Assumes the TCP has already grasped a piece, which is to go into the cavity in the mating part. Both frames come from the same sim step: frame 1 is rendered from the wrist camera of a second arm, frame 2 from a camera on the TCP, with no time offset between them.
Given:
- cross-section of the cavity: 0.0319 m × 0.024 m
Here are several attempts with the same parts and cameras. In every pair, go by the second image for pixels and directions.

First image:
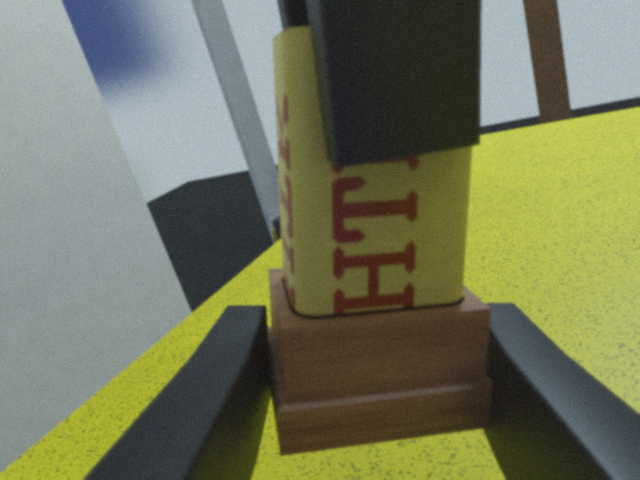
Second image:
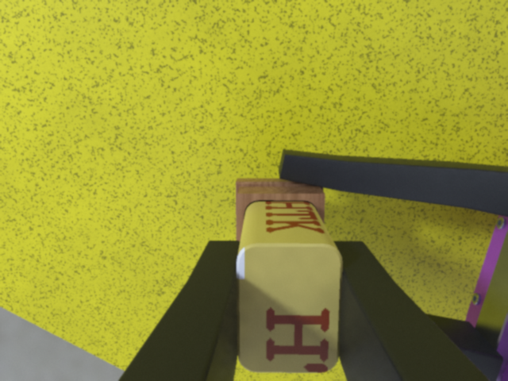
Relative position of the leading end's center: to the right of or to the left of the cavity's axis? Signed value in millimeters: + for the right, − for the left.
0.0
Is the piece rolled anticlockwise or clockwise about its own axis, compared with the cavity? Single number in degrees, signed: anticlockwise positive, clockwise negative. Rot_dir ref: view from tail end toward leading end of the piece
0
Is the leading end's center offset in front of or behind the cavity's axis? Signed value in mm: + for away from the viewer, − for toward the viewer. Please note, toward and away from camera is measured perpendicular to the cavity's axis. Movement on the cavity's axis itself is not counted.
0.0
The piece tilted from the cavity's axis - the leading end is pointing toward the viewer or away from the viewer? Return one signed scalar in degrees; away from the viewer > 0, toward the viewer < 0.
0
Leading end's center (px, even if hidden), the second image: [280, 247]

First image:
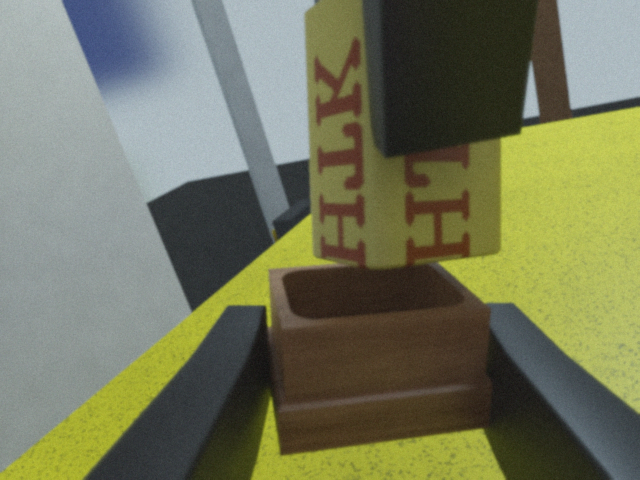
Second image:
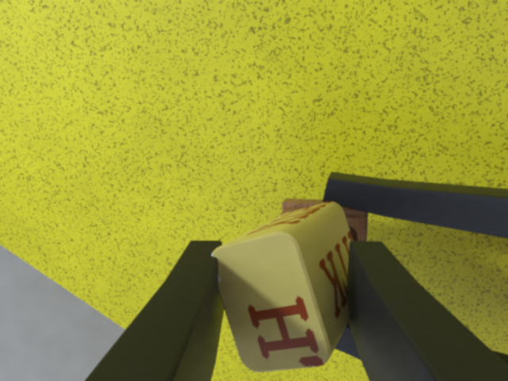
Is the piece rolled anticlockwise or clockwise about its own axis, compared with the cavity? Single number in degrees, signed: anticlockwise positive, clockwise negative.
20
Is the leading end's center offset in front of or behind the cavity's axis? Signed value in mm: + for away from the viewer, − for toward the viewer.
-7.2
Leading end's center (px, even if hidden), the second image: [320, 253]

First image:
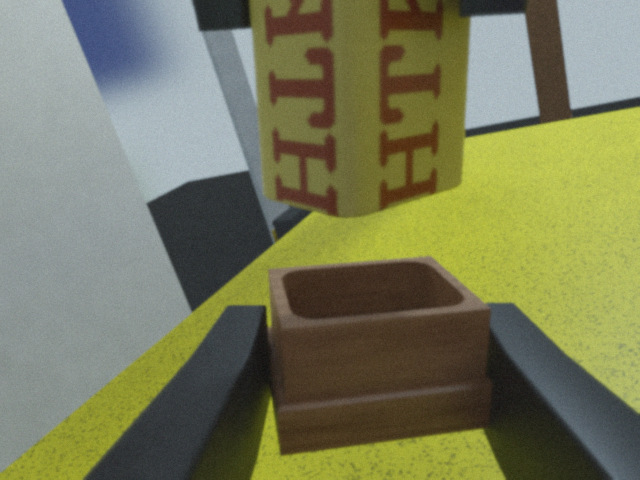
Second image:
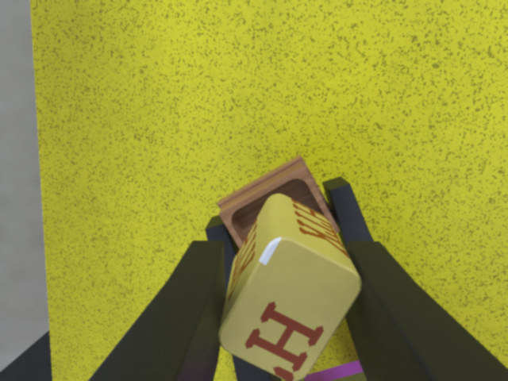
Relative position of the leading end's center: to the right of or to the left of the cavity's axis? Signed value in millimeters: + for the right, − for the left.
-0.5
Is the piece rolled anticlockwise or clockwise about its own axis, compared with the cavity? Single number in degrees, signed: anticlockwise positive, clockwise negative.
32
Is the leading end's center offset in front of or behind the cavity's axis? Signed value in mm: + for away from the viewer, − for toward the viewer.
2.8
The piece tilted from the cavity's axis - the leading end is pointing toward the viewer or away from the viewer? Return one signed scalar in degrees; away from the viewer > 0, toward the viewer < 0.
-1
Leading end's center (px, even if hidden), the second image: [281, 245]

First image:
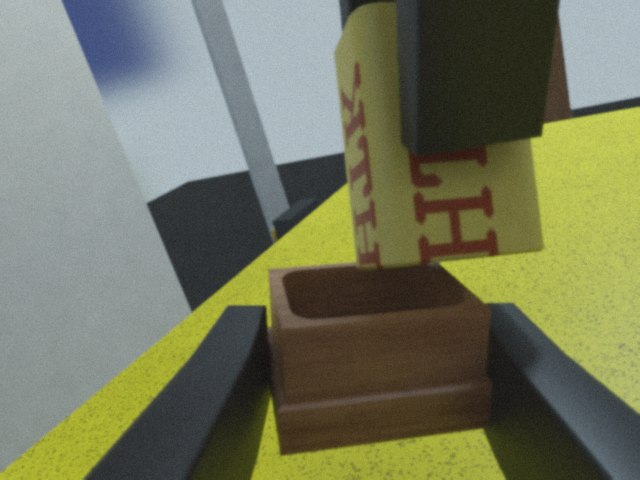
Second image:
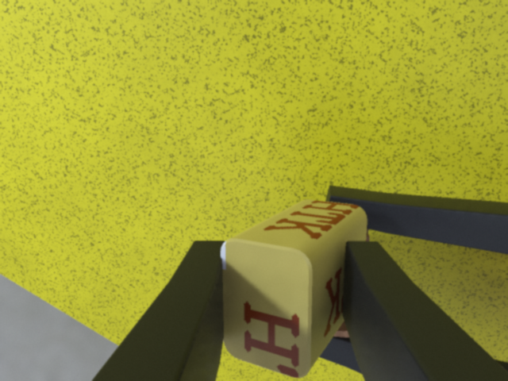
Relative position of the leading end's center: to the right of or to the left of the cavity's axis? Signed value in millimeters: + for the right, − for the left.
2.8
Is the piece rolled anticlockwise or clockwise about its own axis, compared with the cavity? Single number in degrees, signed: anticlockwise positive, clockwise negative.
0
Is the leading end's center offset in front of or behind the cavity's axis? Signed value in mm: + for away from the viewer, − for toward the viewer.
-14.6
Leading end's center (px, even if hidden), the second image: [329, 248]

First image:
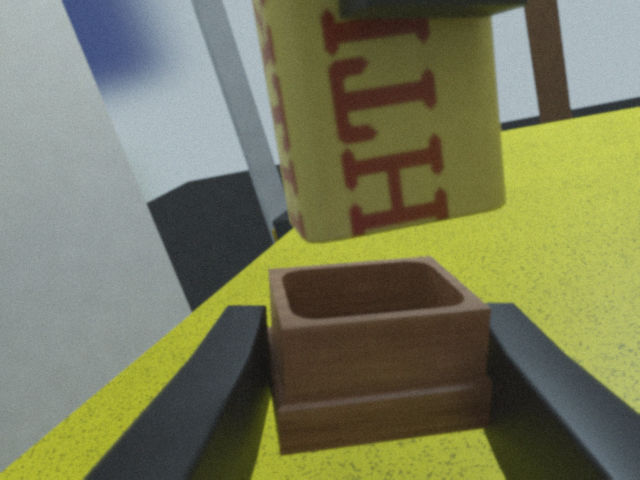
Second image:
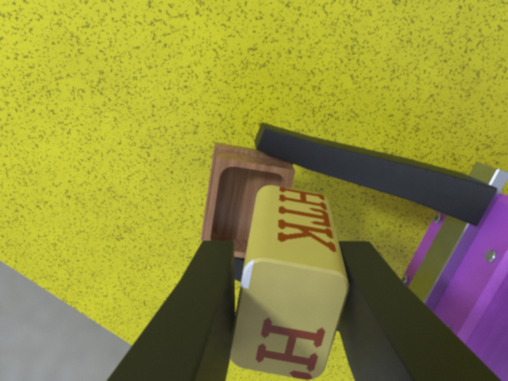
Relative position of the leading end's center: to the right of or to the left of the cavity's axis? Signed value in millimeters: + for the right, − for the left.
11.2
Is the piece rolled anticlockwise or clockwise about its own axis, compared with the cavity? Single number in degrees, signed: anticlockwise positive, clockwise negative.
0
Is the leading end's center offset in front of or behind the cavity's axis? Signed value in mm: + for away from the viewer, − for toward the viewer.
4.2
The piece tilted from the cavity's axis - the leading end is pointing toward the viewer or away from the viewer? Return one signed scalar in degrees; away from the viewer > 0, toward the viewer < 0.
-4
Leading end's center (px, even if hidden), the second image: [285, 232]

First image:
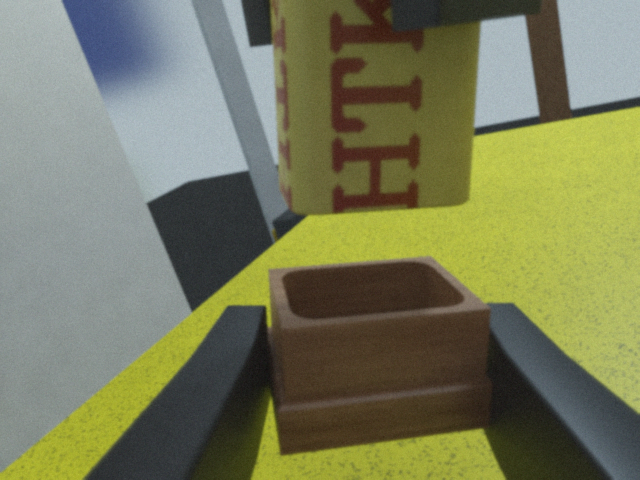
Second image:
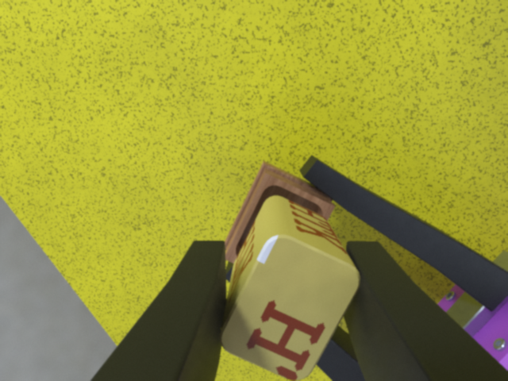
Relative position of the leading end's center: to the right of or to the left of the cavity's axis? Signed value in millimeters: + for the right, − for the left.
0.0
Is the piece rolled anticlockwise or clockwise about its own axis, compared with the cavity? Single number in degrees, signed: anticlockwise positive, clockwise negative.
0
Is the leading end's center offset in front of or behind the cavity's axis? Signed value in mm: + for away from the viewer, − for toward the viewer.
-0.1
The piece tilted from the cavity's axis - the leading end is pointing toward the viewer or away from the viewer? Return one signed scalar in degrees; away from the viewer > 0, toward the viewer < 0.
0
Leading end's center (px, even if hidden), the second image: [280, 247]
